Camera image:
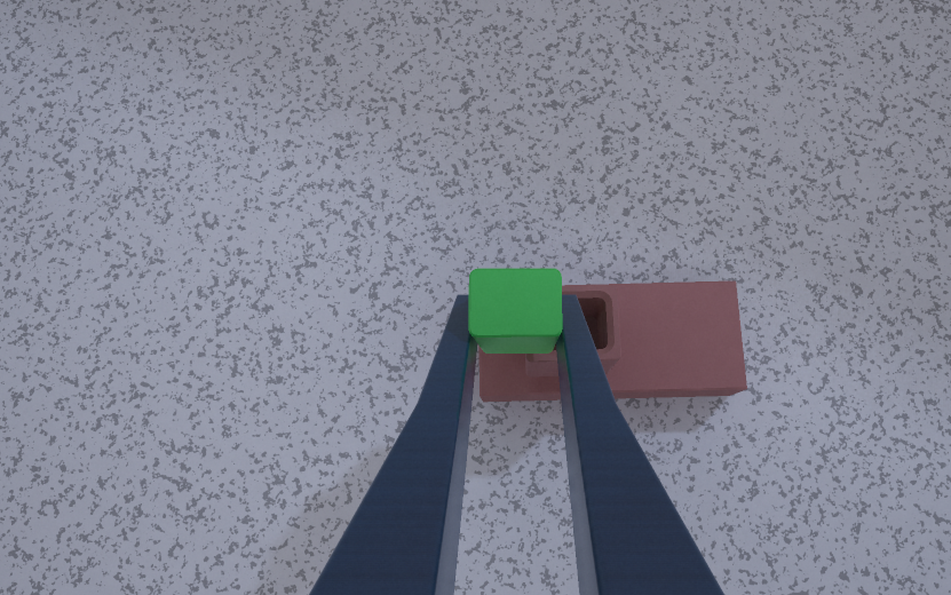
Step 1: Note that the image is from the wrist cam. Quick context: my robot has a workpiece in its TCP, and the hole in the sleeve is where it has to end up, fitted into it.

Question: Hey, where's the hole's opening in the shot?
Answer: [572, 322]

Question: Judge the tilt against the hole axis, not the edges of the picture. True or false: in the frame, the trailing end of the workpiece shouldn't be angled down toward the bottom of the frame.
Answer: True

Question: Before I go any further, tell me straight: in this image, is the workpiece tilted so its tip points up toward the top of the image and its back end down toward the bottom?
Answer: Yes

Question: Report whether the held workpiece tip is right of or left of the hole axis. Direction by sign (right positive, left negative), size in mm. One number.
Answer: -18.6

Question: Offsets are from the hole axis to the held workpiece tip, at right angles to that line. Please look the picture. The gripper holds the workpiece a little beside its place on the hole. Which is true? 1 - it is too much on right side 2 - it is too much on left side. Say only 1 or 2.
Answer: 2

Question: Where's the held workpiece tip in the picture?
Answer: [517, 327]

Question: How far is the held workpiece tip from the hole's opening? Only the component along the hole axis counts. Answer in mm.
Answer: Unclear when looking along the axis: about 0 to 18 mm. A look from the side would help.

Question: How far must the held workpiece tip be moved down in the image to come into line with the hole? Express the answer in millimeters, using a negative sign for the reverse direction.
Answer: -3.5

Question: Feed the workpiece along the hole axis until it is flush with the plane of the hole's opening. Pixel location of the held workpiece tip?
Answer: [517, 332]

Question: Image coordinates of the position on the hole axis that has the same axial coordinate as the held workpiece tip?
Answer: [574, 316]

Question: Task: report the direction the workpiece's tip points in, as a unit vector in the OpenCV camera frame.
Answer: [0.01, 0.15, 0.99]
